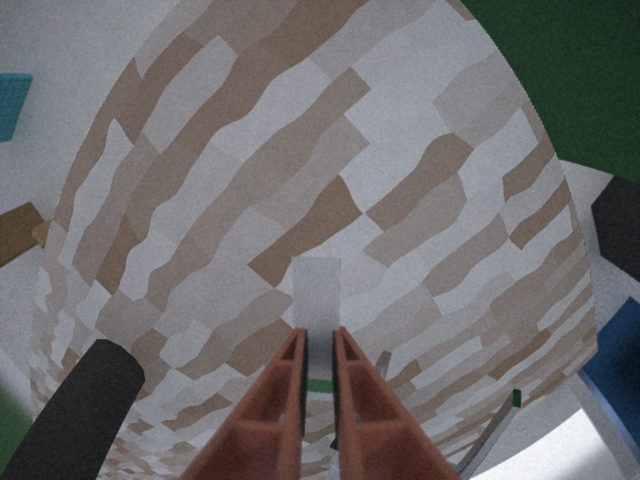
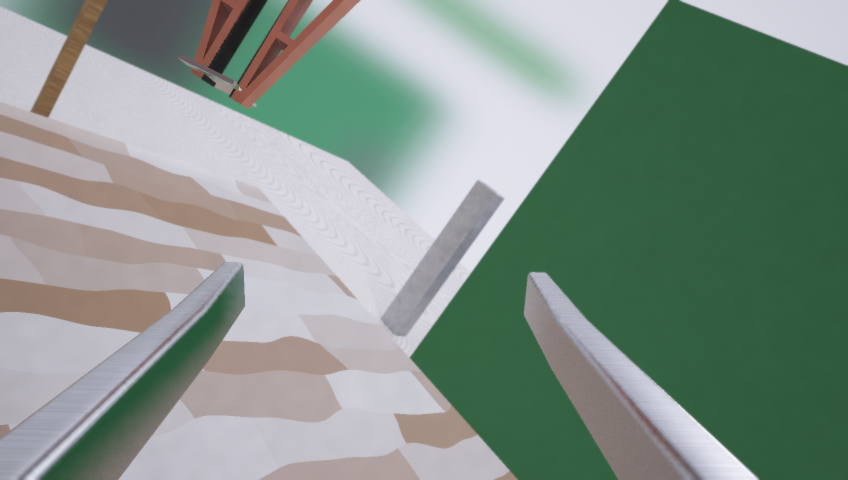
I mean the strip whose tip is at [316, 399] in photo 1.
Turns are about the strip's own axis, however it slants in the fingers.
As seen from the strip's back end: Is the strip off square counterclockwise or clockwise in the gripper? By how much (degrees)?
7° clockwise
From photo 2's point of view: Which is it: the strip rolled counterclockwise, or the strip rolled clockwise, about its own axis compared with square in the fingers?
Counterclockwise
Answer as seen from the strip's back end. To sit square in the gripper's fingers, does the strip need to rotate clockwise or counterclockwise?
Counterclockwise
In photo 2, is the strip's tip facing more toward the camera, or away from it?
Toward
